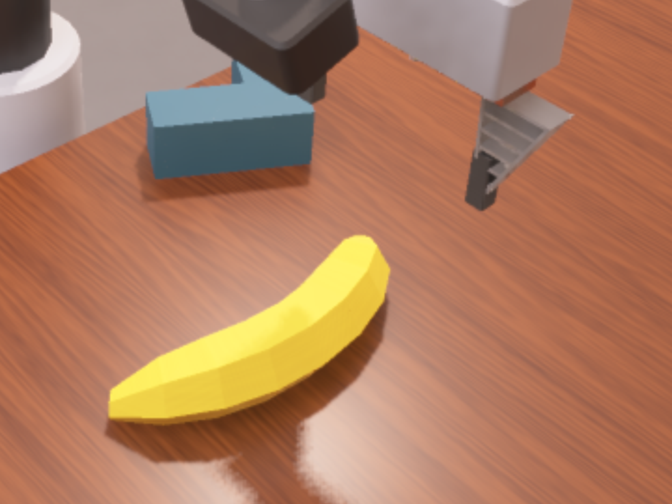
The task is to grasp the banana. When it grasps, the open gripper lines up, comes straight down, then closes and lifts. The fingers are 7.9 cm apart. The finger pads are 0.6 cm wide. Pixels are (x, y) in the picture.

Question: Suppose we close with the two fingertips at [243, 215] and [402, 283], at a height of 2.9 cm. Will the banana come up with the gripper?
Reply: No
